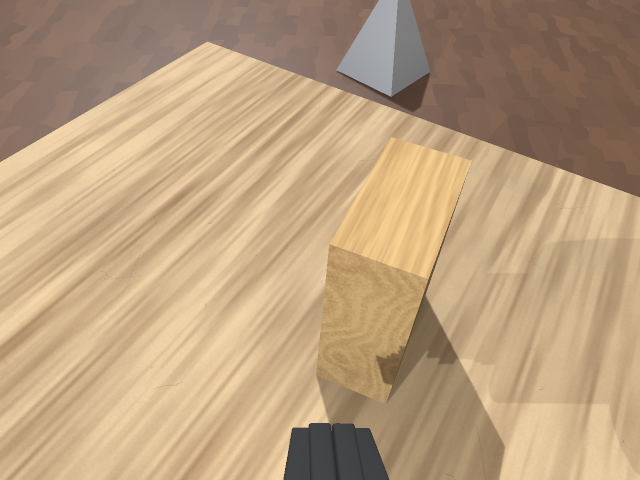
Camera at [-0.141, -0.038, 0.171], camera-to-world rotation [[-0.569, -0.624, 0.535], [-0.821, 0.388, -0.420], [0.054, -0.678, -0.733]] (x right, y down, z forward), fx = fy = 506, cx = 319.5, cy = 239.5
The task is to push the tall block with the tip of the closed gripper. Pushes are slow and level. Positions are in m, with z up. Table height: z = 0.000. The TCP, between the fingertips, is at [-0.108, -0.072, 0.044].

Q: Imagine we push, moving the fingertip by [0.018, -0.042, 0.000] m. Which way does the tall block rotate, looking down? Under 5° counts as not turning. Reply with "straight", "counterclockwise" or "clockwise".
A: counterclockwise

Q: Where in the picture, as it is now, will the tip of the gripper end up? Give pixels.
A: [406, 321]

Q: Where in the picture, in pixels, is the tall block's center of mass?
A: [388, 275]

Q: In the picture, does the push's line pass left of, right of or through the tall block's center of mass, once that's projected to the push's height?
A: Right of it

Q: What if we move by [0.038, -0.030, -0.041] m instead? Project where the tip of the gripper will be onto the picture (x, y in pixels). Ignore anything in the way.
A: [330, 358]

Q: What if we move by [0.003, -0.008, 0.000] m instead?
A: [348, 424]

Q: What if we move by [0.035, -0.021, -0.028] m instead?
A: [315, 357]

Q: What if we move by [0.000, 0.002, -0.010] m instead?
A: [321, 468]
